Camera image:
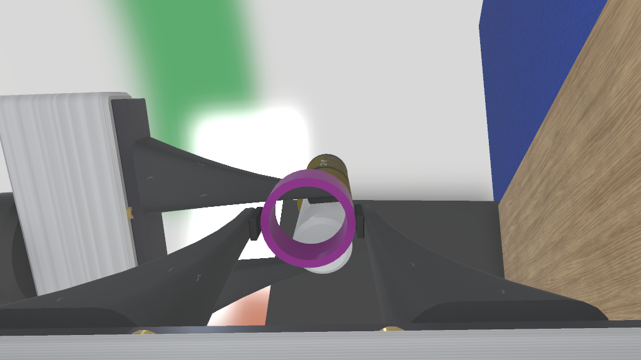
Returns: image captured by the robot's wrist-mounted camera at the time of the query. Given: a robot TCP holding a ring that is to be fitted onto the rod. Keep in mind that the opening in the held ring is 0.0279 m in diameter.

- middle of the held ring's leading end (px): [310, 211]
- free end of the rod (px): [321, 248]
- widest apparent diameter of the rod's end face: 51 px
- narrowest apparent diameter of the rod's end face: 47 px
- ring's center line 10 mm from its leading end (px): [308, 219]
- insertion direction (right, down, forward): [0.03, -0.23, 0.97]
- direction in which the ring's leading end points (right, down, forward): [0.03, -0.23, 0.97]
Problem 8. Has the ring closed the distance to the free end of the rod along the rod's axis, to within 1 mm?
yes
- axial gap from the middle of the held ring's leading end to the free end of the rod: 0.2 mm
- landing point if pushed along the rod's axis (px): [310, 210]
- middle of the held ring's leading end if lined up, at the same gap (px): [321, 248]
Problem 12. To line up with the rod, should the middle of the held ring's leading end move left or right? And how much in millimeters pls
right, 6.3 mm
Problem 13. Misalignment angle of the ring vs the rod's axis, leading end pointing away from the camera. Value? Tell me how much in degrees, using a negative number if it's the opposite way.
0
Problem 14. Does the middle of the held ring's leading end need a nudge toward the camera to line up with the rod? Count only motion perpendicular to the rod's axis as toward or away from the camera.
no
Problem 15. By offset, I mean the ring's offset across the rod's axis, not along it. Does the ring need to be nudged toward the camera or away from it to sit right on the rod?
Away from it
